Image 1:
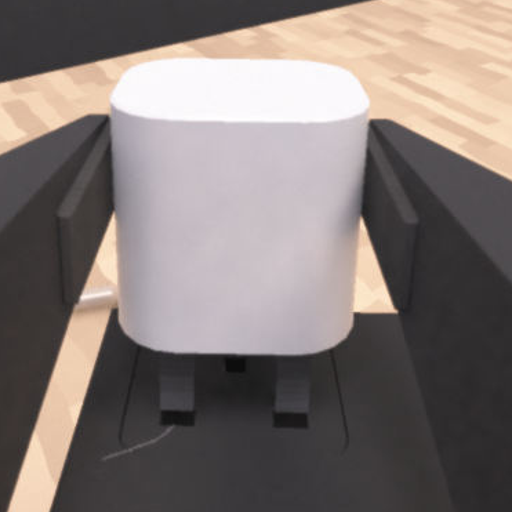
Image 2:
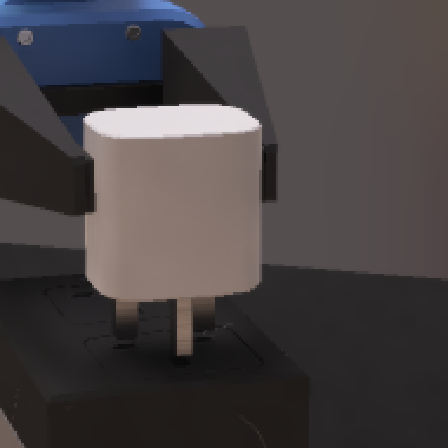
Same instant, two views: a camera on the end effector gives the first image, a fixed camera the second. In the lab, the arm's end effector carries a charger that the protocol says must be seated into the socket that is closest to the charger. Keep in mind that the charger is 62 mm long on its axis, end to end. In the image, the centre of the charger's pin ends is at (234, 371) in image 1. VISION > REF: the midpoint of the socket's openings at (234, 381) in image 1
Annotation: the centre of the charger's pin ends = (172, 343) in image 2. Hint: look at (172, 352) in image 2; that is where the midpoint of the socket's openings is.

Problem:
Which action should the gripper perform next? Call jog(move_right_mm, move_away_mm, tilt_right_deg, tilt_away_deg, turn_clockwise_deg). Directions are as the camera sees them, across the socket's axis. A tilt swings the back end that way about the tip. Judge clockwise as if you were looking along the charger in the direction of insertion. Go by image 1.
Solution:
jog(0.0, -0.1, 0, 0, 0)
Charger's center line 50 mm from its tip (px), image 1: (238, 147)
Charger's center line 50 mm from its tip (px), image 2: (172, 166)
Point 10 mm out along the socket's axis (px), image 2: (172, 317)
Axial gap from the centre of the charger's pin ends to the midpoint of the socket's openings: 2.5 mm
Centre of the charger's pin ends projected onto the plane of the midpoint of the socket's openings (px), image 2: (172, 352)
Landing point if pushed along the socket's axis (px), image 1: (234, 381)
